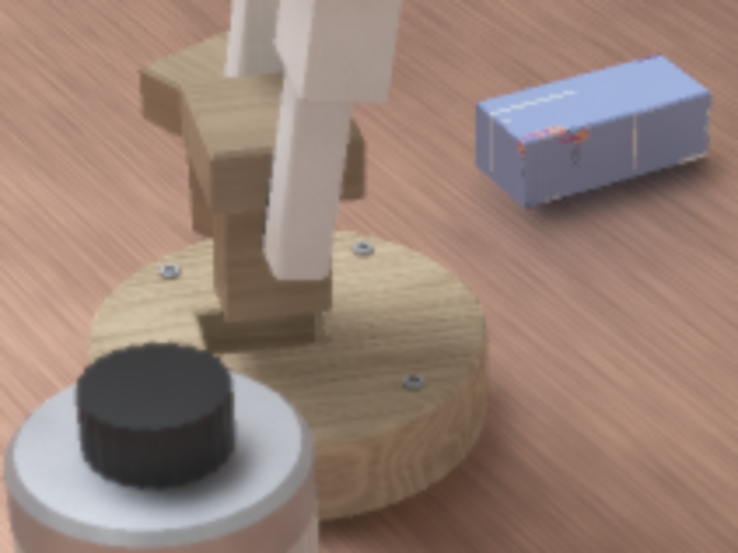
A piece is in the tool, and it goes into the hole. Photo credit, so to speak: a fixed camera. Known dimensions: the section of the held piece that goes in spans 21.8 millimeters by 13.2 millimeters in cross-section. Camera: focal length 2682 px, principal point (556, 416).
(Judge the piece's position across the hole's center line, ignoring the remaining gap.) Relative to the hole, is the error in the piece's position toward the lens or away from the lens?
Toward the lens
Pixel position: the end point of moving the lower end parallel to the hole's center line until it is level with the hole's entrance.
(274, 334)
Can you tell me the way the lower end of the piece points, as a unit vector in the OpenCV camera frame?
[-0.06, 0.81, 0.58]
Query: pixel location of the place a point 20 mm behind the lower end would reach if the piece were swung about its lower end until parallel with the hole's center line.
(268, 215)
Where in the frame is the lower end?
(272, 299)
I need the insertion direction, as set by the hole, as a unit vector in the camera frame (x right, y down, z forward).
[-0.02, 0.82, 0.57]
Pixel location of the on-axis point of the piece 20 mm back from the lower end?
(272, 216)
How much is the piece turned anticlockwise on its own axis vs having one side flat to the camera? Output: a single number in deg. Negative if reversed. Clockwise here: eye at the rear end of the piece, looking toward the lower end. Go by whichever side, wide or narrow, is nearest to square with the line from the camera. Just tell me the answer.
12
